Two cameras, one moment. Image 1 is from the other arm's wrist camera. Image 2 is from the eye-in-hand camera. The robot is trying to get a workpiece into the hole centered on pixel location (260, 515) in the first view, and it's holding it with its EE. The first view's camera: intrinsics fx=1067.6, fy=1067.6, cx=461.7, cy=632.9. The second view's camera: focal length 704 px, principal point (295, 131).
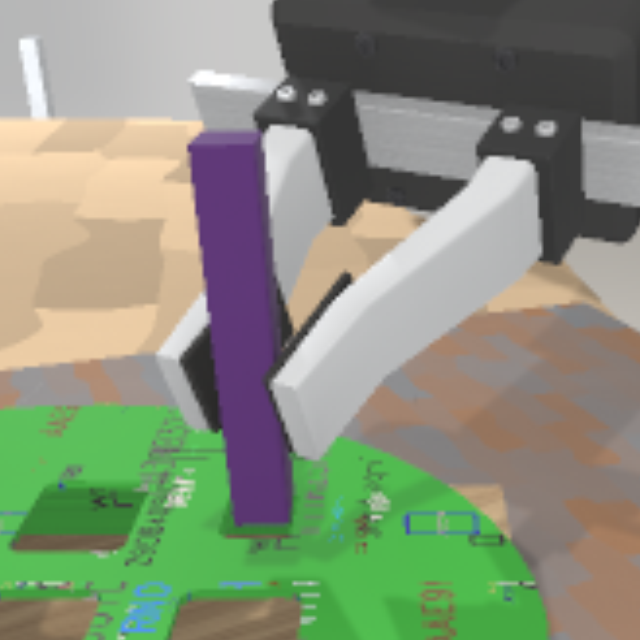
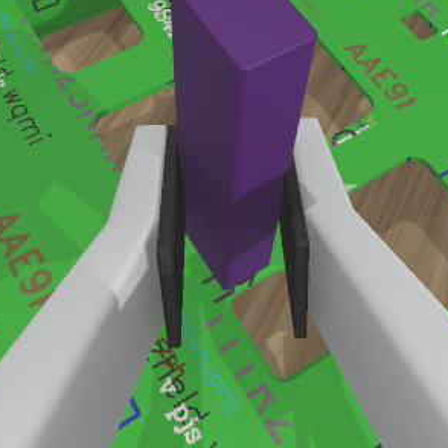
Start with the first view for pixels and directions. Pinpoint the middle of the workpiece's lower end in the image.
(265, 507)
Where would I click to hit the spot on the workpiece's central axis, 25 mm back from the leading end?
(252, 389)
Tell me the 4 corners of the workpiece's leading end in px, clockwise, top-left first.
(241, 490), (294, 489), (289, 524), (233, 526)
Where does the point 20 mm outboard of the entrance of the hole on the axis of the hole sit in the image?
(253, 431)
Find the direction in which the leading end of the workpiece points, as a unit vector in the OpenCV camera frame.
[0.00, 0.85, 0.53]
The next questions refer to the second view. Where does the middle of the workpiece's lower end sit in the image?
(225, 244)
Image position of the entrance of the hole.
(281, 320)
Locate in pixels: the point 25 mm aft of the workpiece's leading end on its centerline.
(229, 184)
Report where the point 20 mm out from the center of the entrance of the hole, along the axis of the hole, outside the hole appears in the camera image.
(288, 283)
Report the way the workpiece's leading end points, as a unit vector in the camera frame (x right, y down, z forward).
[-0.11, 0.55, 0.83]
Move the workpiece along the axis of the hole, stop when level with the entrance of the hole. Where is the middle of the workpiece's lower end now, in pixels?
(225, 264)
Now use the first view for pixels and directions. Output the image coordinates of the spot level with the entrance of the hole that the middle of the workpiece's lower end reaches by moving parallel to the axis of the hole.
(268, 551)
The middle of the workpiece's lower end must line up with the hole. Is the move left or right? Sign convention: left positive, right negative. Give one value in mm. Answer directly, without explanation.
1.1
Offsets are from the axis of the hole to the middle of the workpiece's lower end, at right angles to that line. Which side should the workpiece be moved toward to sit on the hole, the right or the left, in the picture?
left
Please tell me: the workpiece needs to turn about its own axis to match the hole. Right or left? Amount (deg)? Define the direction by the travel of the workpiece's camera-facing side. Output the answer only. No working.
1° left
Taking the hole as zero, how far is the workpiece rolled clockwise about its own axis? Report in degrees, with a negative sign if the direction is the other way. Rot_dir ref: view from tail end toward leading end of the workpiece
-1
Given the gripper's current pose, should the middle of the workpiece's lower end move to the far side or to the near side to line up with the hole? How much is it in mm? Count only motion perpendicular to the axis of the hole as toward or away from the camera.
16.9 mm to the far side
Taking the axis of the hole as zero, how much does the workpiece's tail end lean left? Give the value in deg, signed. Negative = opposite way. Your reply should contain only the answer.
1
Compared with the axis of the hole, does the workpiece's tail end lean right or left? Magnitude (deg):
1° left
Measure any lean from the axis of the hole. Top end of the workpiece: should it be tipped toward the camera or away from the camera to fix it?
toward
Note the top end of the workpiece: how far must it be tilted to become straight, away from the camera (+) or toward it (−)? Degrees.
-2°
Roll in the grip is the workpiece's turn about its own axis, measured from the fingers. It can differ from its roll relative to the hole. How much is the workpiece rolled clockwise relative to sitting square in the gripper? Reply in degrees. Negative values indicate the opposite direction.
-30
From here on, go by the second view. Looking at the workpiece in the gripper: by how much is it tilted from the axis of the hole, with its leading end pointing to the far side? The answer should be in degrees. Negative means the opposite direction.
1
